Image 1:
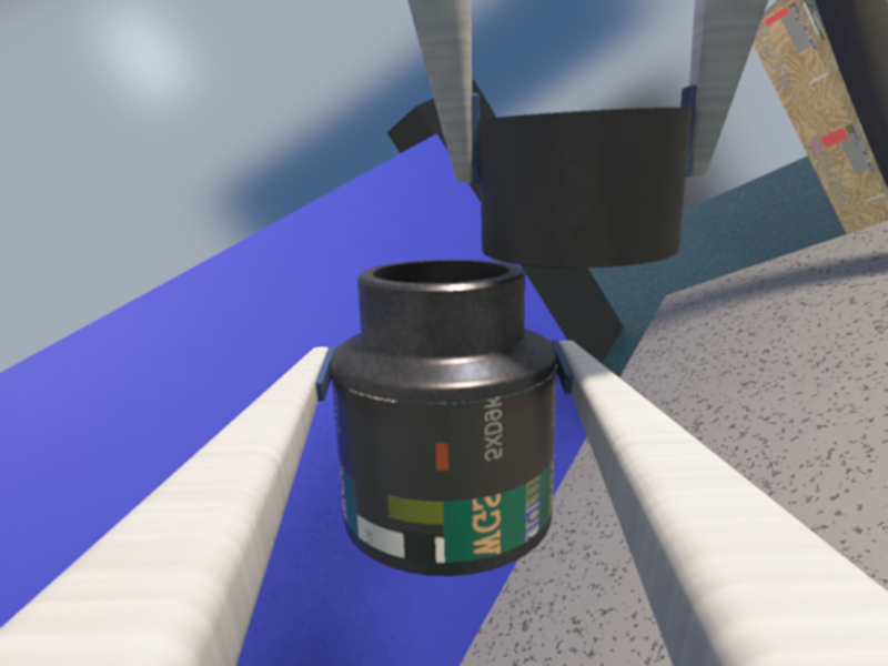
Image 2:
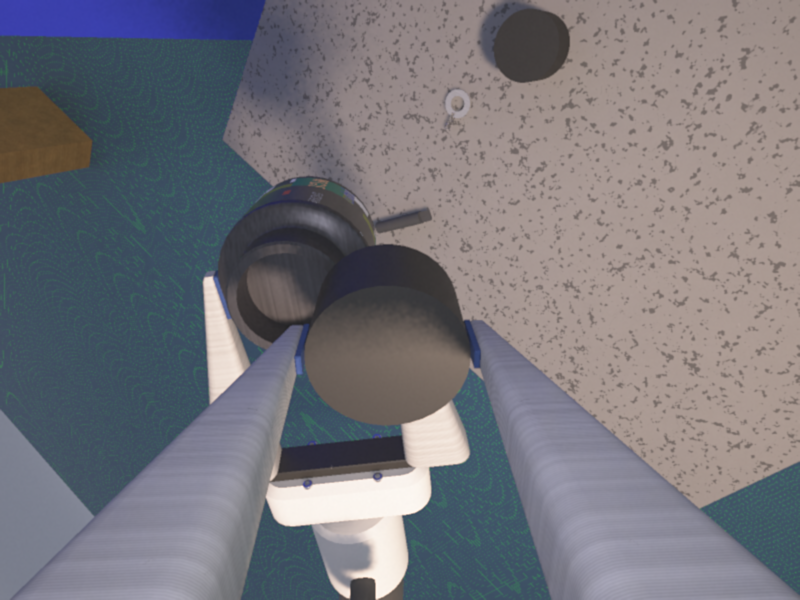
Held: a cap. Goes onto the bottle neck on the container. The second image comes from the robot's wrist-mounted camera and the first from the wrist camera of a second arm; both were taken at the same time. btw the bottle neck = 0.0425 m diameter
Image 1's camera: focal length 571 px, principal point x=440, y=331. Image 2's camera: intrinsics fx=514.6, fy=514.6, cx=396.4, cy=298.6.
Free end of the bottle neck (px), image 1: x=441, y=270
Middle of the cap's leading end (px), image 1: x=576, y=248
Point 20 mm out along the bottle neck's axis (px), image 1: x=438, y=189
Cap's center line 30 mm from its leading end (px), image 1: x=580, y=117
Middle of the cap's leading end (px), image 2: x=387, y=309
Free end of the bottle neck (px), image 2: x=288, y=301
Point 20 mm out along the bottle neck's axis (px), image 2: x=277, y=328
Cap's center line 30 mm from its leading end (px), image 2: x=387, y=359
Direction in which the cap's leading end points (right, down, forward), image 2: [-0.02, -0.45, 0.89]
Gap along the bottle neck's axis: 5.2 mm
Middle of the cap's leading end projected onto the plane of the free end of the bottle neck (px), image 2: x=387, y=302
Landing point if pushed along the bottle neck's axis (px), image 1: x=576, y=269
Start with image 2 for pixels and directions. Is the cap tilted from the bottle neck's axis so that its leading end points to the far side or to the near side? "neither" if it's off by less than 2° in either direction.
Near side
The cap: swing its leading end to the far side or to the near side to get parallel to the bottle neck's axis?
Far side
